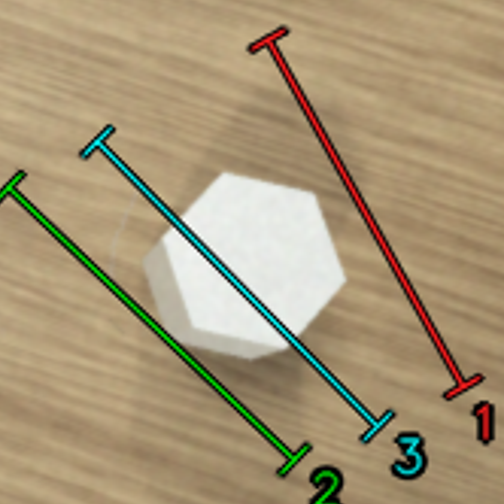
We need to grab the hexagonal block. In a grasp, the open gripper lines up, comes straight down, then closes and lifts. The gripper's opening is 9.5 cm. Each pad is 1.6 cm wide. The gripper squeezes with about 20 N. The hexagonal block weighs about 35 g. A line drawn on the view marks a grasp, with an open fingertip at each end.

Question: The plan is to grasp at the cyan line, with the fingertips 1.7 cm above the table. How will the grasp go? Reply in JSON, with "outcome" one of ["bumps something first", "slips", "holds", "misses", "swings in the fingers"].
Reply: {"outcome": "holds"}
